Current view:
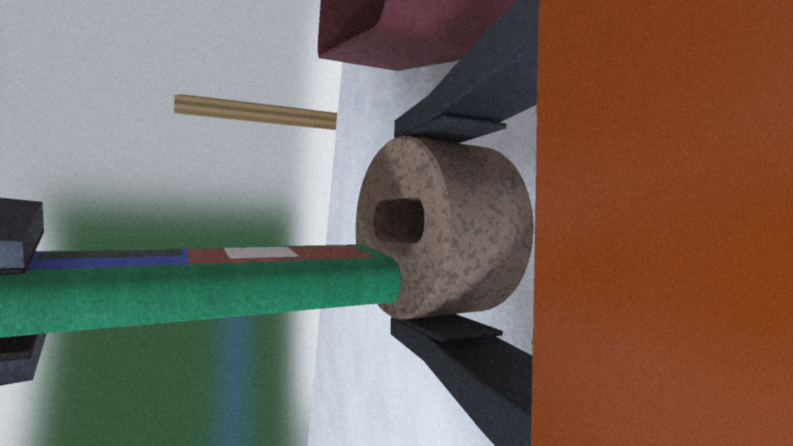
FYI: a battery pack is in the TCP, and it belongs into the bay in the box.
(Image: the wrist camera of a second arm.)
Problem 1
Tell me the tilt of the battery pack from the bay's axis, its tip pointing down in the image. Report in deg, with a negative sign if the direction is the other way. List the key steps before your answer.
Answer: Tip at (377, 271)
50 mm back along its center line: (183, 281)
If it were straight, that would be at (183, 278)
The difference has a component of 3.6 px down in the image
At about 4.37 px/mm, that's 3.6 / 4.37 = 0.8 mm
Its back end leans asin(0.8 / 50) = 1° that way, so its tip points up in the image
Final answer: -1
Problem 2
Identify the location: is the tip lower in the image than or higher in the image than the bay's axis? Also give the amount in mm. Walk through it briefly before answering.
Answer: Tip at (377, 271), bay at (396, 220)
Gap along the axis ≈ 8.9 mm
Pushed straight in, it lands at (404, 270)
Its miss has a component of 49.5 px down in the image
Scale that way ≈ 3.35 px/mm
Offset = 49.5 / 3.35 = 14.8 mm
Final answer: lower, 14.8 mm
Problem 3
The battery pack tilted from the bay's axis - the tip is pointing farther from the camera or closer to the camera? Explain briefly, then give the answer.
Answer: If it were straight, the battery pack would be seen about 62° from end-on
It's seen about 65° from end-on
Its back end leans 65 - 62 = 3° farther from the camera, so its tip points closer to the camera
Final answer: closer
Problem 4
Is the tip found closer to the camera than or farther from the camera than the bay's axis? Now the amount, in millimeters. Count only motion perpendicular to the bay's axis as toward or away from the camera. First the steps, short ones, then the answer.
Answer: Tip at (377, 271), bay at (396, 220)
Gap along the axis ≈ 8.9 mm
Pushed straight in, it lands at (404, 270)
Its miss has a component of 7.8 px closer to the camera
Scale that way ≈ 1.73 px/mm
Offset = 7.8 / 1.73 = 4.5 mm
Final answer: closer, 4.5 mm
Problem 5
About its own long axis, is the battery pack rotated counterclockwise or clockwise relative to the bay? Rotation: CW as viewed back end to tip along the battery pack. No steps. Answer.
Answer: clockwise
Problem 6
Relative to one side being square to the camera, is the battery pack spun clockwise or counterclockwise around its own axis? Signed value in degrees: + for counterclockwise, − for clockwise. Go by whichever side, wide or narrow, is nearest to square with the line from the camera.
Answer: -15
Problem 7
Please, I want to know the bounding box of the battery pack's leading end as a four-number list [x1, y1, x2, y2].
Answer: [359, 246, 400, 299]
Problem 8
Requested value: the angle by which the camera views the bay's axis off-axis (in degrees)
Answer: 60°
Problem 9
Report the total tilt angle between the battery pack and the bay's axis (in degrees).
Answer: 3°
